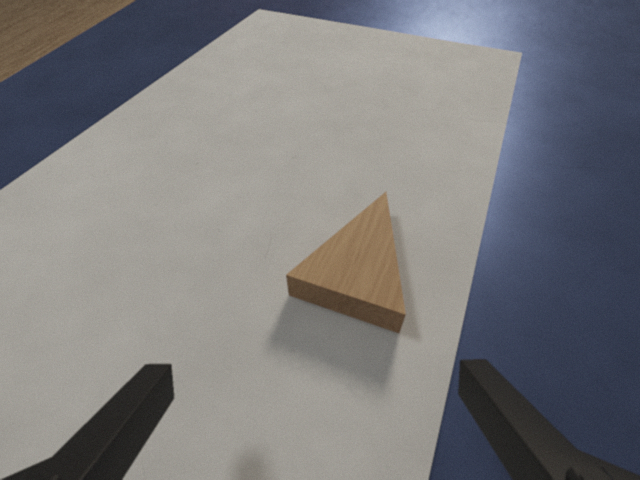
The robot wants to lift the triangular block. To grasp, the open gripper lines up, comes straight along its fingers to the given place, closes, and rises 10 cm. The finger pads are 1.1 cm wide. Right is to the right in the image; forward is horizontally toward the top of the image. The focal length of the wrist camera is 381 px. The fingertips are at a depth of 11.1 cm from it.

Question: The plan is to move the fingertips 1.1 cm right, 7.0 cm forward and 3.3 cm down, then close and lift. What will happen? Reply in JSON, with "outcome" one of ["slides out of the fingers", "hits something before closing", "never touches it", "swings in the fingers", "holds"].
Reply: {"outcome": "holds"}
